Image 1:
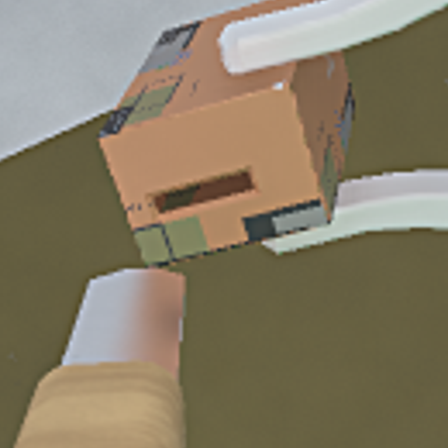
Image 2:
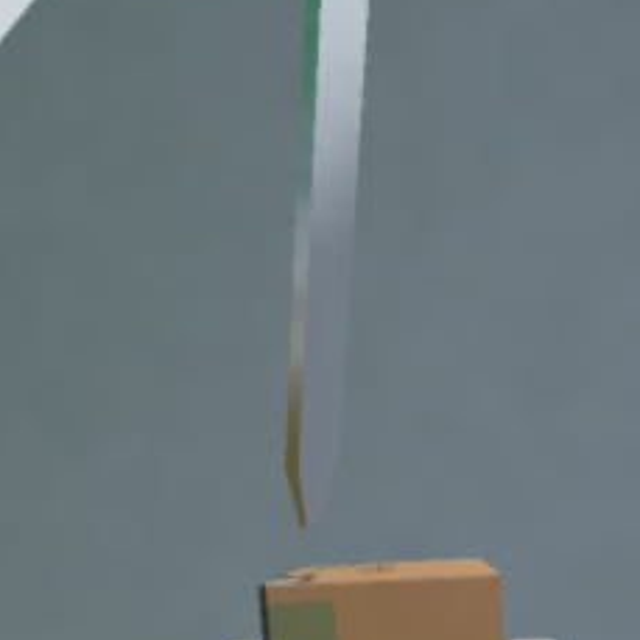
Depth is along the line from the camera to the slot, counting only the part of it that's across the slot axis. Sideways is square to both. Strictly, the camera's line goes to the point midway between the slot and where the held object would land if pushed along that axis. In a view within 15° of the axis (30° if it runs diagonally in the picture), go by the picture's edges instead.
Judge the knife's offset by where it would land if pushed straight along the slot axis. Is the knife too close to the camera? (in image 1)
No.
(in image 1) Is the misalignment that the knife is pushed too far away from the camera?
Yes
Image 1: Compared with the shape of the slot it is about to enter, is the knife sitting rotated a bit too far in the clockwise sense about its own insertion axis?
Yes
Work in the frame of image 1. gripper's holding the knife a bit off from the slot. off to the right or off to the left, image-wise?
to the left
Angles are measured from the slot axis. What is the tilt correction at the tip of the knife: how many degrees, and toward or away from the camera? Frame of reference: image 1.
14° toward the camera
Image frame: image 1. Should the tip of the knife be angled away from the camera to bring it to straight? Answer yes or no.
no
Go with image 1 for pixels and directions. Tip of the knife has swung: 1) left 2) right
1
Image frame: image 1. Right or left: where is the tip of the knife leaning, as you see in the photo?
left
